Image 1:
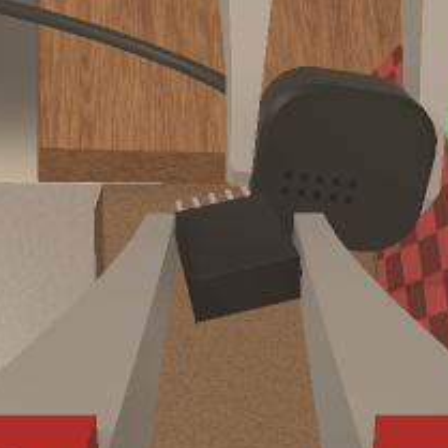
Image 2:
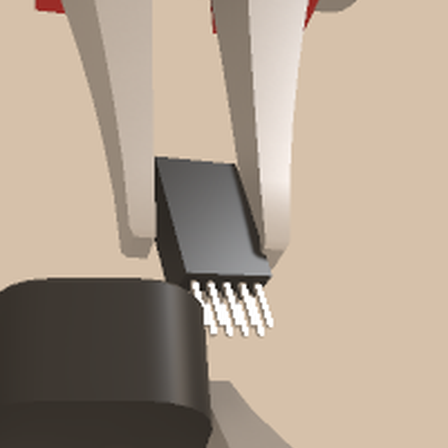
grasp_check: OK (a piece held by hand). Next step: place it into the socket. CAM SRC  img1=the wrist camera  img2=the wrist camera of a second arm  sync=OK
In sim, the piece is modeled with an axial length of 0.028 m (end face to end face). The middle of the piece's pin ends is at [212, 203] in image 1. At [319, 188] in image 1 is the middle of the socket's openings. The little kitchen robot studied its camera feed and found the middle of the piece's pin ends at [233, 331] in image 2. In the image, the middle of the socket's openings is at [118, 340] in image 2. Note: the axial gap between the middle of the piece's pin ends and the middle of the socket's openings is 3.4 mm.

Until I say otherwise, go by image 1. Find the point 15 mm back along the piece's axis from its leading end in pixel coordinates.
[228, 243]

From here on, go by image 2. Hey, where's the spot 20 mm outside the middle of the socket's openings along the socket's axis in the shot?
[116, 216]

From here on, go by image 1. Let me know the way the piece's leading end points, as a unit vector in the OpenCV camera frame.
[-0.16, -0.37, 0.91]

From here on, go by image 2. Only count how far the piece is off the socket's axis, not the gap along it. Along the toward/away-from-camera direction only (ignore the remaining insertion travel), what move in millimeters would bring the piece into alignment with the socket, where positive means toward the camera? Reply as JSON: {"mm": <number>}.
{"mm": 6}

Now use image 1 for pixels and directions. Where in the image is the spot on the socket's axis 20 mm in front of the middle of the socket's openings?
[335, 236]

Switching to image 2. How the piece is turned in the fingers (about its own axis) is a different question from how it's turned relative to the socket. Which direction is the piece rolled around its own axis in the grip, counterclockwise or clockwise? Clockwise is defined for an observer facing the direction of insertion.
counterclockwise

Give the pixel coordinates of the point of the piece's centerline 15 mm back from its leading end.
[208, 243]

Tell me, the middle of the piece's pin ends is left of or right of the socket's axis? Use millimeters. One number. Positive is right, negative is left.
16

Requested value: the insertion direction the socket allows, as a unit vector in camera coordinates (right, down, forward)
[0.00, 0.90, -0.44]

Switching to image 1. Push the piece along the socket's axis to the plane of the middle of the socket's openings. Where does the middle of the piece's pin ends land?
[213, 195]

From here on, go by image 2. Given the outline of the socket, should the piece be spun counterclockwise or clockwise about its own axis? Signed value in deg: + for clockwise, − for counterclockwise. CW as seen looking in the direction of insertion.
19

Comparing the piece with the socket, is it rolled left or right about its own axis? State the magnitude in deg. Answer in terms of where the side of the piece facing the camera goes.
right, 19°

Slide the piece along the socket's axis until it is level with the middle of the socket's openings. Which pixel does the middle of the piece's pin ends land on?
[235, 353]

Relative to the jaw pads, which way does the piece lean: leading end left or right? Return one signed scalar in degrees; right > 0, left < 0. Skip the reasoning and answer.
10
